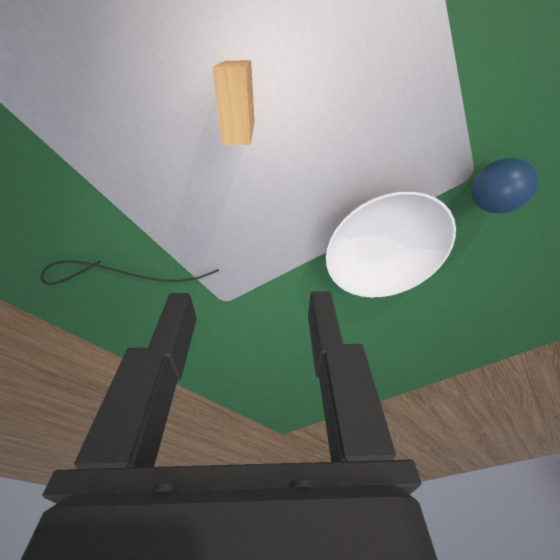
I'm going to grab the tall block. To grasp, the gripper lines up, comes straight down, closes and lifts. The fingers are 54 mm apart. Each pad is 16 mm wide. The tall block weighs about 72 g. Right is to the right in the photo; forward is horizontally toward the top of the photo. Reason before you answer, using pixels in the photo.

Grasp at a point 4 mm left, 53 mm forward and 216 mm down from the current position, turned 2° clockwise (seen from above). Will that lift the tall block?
Open fingertips: (226, 98) and (284, 100)
Their height above the table: 44 mm
Way in: a finger hits the tall block at (218, 118).
Answer: No.
